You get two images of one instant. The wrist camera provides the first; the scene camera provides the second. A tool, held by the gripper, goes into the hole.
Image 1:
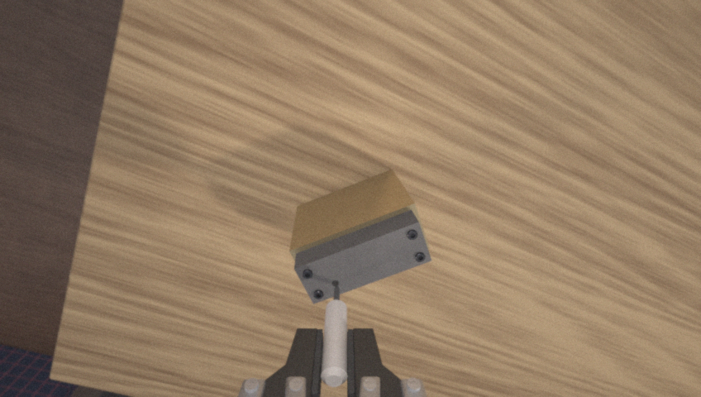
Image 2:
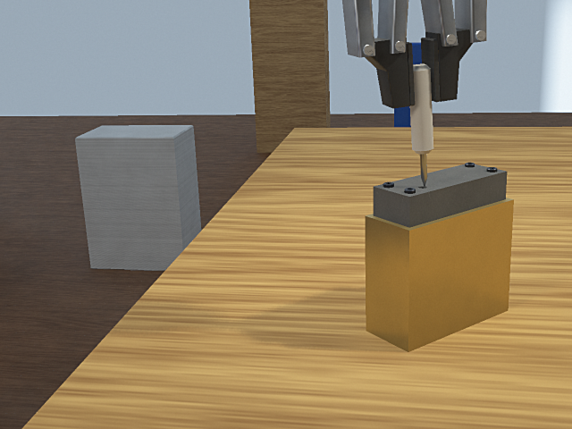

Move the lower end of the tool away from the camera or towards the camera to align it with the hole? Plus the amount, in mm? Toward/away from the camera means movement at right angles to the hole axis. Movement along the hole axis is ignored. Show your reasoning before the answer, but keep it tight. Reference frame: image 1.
Image 1: leading end at (337, 283), hole at (335, 283)
Image 2: leading end at (424, 186), hole at (422, 187)
Let g be the gap along the axis, d the offset away from image 1's camera, and s the offset to the right in image 1
s ≈ 0.9 mm
In image 1 it looks 0.3 mm out along the axis: 0.6 g + 0.8 d = 0.3
In image 2 it looks 0.2 mm out along the axis: 0.96 g - 0.24 d + 0.12 s = 0.2
Solving: g = 0.2 mm, d = 0.3 mm
Answer: 0.3 mm towards
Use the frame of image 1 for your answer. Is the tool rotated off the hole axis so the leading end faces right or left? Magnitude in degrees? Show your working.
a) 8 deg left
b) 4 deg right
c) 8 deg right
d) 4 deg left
Leading end at (337, 283)
50 mm back along its center line: (334, 359)
If it were straight, that would be at (342, 359)
The difference has a component of 7.6 px left
At about 2.43 px/mm, that's 7.6 / 2.43 = 3.1 mm
Its rear end leans asin(3.1 / 50) = 4° that way, so its leading end points right
Answer: b
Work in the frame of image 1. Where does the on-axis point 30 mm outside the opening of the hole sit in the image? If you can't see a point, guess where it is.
(337, 323)
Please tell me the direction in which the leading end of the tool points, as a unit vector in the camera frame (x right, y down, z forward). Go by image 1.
[-0.02, -0.38, 0.92]
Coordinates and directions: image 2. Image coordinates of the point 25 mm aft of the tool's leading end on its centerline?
(422, 137)
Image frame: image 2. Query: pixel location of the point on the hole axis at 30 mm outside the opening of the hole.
(423, 127)
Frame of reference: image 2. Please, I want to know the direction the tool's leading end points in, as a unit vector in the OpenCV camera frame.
[0.10, 0.95, 0.31]
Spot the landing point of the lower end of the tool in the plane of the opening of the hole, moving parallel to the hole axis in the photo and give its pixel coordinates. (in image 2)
(424, 187)
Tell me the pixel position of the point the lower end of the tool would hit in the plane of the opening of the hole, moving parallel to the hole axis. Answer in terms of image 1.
(337, 283)
